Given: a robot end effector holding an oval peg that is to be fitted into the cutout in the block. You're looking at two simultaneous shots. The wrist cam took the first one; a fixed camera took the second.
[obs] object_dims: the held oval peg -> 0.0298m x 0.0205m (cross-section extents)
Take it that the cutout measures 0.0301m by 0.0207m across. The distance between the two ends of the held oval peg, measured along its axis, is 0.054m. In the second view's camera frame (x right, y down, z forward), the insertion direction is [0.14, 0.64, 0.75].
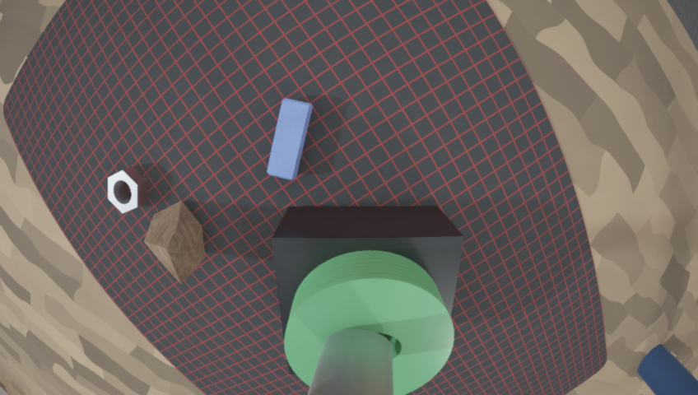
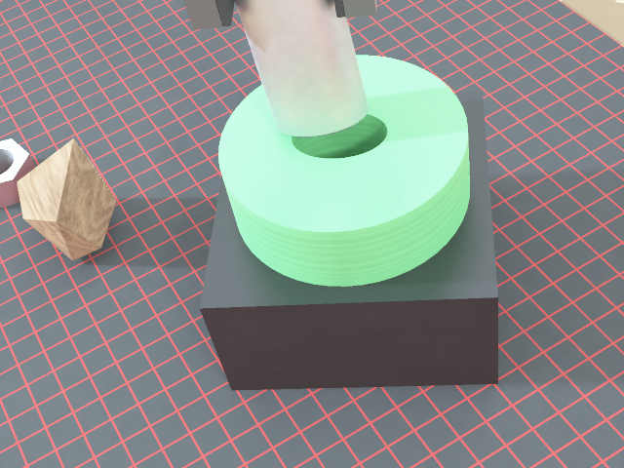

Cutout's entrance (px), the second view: [339, 134]
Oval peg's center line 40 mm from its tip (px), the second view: [290, 5]
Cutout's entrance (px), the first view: [368, 349]
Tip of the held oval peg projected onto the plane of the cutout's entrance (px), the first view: [357, 342]
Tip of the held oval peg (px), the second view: [322, 119]
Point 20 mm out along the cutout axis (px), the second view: [330, 85]
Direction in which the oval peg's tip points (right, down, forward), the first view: [0.11, -0.16, 0.98]
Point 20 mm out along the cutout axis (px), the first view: [371, 382]
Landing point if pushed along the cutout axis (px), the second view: [324, 126]

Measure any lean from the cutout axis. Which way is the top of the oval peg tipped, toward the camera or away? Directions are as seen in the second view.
away

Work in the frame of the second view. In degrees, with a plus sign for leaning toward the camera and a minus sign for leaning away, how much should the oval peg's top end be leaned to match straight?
+9°

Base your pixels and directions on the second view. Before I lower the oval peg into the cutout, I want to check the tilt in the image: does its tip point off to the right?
Yes

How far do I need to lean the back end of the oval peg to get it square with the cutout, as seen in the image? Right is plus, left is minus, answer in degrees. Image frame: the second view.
5°

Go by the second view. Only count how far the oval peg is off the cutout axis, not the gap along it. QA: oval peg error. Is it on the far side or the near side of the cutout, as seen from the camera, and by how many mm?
Far side, 5 mm

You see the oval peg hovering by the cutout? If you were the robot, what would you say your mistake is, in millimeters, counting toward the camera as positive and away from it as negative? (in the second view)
-5 mm

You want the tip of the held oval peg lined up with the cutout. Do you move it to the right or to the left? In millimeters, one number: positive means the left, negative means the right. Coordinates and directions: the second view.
-4

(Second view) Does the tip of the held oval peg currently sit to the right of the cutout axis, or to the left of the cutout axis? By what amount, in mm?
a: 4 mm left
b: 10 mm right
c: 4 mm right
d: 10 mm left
a
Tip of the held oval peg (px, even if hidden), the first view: [358, 347]
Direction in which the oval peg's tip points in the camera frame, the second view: [0.24, 0.73, 0.64]
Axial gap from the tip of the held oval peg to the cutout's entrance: 3 mm

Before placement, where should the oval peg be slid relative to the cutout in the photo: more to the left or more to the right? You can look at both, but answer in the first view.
It should be slid more to the right.

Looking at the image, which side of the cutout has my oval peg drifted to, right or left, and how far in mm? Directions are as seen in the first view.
Left, 5 mm
